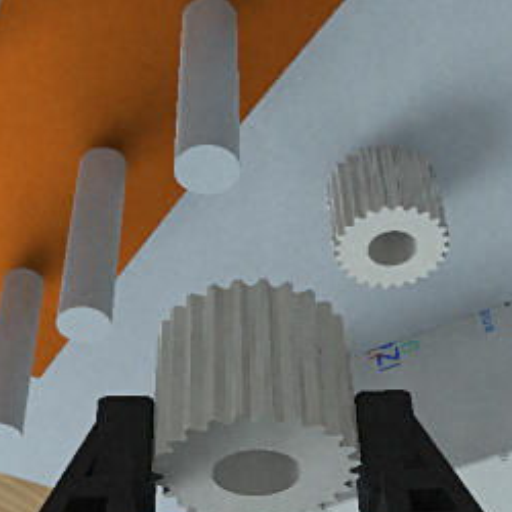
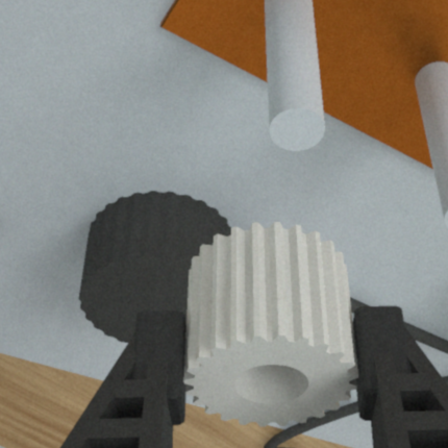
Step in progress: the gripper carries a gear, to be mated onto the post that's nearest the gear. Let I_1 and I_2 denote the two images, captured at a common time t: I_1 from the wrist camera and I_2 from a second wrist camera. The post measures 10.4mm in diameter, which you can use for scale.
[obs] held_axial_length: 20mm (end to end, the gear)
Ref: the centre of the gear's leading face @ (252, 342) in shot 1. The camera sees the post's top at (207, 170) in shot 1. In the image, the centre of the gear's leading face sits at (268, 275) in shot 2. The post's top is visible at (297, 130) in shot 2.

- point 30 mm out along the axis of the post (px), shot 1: (205, 314)
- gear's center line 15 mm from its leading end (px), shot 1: (255, 436)
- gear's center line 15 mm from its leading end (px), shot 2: (270, 353)
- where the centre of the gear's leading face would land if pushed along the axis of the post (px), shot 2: (263, 129)
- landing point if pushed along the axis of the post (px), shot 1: (247, 170)
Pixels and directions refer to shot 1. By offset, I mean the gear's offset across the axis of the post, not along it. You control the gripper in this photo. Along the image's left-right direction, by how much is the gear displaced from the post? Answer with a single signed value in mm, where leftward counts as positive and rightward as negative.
-6 mm
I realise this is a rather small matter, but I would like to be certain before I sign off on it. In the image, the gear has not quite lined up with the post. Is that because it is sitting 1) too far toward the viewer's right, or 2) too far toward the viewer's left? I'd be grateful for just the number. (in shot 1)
1
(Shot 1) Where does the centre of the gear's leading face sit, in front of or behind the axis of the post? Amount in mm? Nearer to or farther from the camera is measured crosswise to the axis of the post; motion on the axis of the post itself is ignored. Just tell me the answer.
0 mm
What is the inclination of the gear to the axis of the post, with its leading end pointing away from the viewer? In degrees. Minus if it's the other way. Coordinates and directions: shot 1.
0
